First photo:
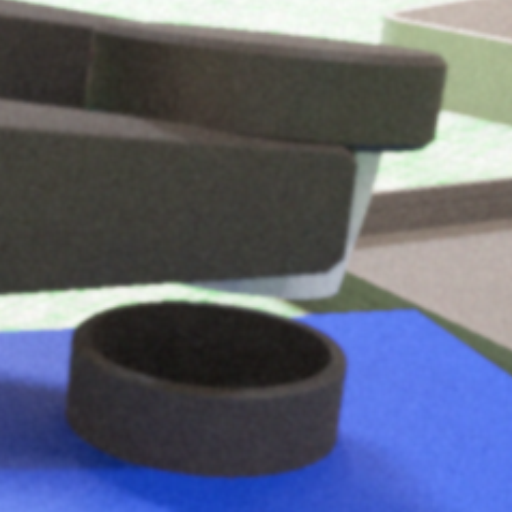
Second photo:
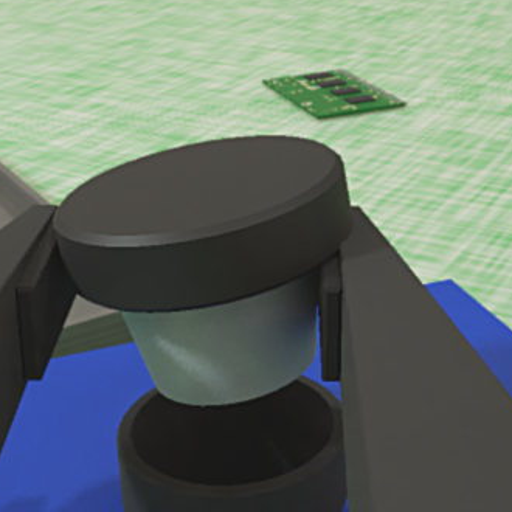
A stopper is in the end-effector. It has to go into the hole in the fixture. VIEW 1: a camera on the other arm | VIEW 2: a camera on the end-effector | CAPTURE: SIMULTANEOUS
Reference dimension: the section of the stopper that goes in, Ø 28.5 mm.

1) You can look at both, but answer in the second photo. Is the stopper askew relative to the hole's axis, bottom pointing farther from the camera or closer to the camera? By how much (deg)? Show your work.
Bottom at [235, 360]
20 mm back along its center line: [208, 231]
If it were straight, that would be at [228, 231]
The difference has a component of 2.6 px farther from the camera
At about 2.86 px/mm, that's 2.6 / 2.86 = 0.9 mm
Its tail end leans asin(0.9 / 20) = 3° that way, so its bottom points closer to the camera
=> 3° closer
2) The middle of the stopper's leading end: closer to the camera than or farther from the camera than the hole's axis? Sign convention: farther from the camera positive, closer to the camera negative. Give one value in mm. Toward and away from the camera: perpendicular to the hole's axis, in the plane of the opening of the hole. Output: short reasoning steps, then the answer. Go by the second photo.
The second photo: bottom at [235, 360], hole at [232, 422]
The first photo: bottom at [236, 277], hole at [208, 343]
Let g be the gap along the axis, d the offset away from the second photo's camera, and s the offset to the right in the second photo
s ≈ 0.9 mm
In the second photo it looks 8.5 mm out along the axis: 0.84 g + 0.54 d = 8.5
In the first photo it looks 2.3 mm across the axis (right is positive): 0.99 d + 0.15 s = 2.3
Solving: g = 8.7 mm, d = 2.2 mm
=> +2.2
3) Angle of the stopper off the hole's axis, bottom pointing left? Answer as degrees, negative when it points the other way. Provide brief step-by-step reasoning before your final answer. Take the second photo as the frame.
Bottom at [235, 360]
20 mm back along its center line: [208, 231]
If it were straight, that would be at [228, 231]
The difference has a component of 20.1 px left
At about 7.3 px/mm, that's 20.1 / 7.3 = 2.8 mm
Its tail end leans asin(2.8 / 20) = 8° that way, so its bottom points right
=> -8
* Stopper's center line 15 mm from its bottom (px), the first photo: [254, 149]
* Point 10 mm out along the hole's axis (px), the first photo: [217, 263]
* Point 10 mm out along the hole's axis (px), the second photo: [229, 361]
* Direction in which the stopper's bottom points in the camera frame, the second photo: [0.17, 0.95, 0.28]
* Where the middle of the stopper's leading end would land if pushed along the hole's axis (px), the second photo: [238, 413]
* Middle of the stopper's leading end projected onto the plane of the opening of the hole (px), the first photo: [228, 347]
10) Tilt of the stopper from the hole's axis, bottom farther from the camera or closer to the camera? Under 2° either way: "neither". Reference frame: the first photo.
Closer
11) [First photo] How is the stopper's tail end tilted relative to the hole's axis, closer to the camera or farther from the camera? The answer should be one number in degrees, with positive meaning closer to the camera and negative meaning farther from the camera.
-8
